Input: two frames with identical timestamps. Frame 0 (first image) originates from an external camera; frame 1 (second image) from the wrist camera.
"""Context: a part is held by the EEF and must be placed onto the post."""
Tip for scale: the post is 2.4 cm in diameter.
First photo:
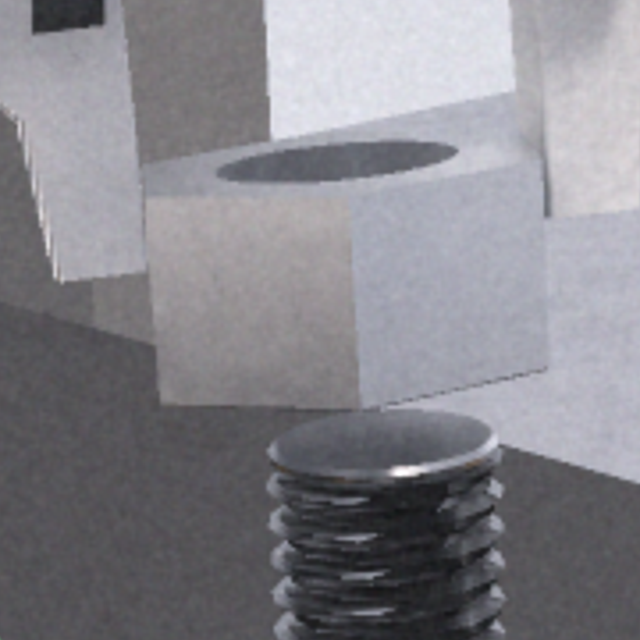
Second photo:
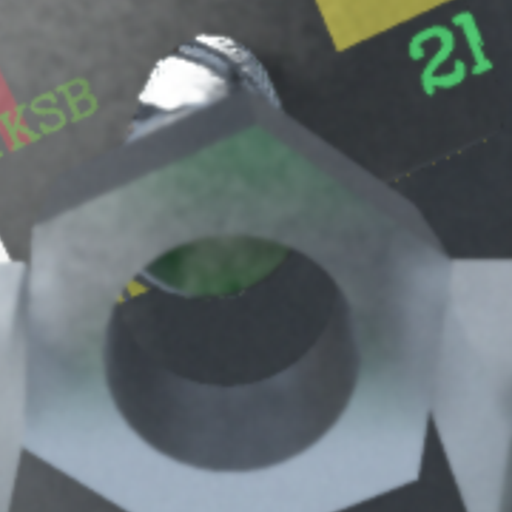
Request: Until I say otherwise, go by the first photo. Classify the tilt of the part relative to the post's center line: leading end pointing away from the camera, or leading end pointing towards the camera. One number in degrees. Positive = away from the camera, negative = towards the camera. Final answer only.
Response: -3
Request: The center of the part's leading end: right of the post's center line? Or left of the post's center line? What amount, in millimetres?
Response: left, 3.3 mm
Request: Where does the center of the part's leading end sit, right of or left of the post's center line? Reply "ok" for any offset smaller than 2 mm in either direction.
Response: left
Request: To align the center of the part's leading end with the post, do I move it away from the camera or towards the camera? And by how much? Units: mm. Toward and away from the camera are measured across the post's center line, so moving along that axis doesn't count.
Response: towards, 7.7 mm
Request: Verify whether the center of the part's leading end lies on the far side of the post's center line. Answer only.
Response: yes
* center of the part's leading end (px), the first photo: (347, 366)
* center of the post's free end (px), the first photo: (382, 438)
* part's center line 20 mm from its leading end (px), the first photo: (335, 165)
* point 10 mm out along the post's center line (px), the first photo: (379, 339)
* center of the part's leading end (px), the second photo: (226, 285)
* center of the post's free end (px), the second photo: (207, 203)
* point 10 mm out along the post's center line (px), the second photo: (207, 224)
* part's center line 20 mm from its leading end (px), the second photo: (231, 356)
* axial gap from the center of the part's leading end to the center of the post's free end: 5.6 mm
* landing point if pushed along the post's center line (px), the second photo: (225, 272)
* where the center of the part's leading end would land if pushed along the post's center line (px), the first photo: (349, 419)
